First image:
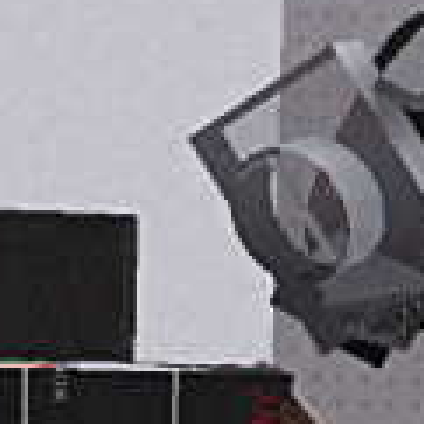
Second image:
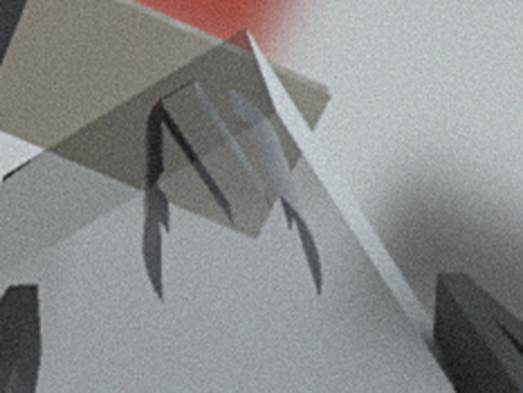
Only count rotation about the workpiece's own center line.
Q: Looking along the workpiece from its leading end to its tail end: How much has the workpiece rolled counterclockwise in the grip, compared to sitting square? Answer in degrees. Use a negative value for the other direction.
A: -31.2
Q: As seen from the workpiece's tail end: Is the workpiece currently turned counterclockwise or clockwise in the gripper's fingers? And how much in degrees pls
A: Counterclockwise, 31.2 degrees
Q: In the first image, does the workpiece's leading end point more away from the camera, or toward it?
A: Toward
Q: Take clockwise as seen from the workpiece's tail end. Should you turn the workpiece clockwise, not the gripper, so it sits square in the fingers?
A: Yes
